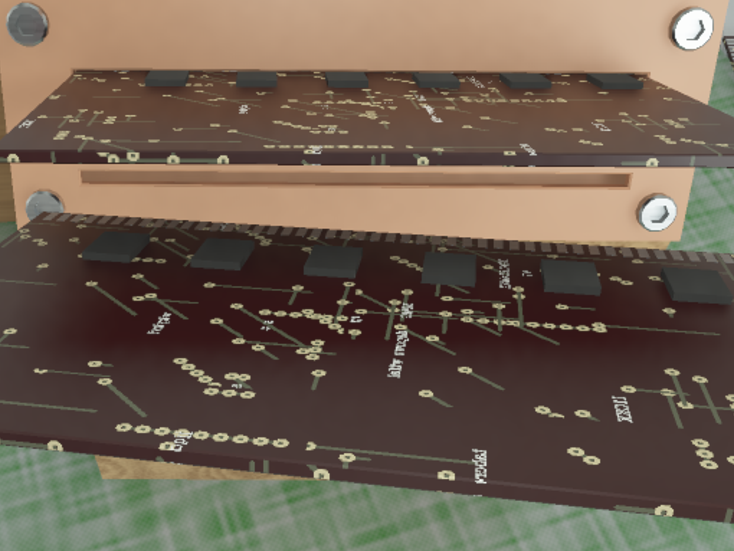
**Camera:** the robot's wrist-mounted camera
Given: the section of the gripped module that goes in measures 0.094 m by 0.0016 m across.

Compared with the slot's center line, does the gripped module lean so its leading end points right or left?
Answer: right
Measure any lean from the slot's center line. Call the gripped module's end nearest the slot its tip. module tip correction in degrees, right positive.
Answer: -10.8
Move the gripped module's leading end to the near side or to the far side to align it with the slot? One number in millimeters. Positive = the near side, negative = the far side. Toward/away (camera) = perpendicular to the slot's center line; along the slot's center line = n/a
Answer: -2.5
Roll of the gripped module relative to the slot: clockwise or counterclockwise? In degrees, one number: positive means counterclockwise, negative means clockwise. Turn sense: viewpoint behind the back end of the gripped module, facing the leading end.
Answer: +0.4
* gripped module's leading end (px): (369,236)
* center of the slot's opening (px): (355,179)
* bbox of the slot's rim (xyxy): [90, 171, 620, 187]
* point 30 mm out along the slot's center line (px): (372,233)
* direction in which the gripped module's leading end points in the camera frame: [0.20, -0.44, 0.88]
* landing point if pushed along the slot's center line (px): (347,166)
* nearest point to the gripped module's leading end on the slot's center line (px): (378,252)
